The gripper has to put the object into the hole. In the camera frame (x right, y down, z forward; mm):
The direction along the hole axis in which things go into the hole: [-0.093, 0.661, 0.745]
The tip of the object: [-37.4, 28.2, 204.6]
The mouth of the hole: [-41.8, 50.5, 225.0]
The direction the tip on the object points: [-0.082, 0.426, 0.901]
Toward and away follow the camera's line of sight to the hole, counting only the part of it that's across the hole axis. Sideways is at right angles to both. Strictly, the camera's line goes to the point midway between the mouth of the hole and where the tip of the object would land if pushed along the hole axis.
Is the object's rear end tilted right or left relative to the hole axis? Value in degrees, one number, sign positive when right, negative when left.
-3.5

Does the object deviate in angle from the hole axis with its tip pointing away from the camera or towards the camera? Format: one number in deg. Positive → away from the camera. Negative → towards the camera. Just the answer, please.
+15.8

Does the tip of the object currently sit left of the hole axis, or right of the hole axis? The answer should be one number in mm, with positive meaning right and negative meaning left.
+2.2

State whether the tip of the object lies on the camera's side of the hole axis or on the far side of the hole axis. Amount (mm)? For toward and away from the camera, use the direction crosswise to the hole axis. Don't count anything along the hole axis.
2.8 mm to the far side
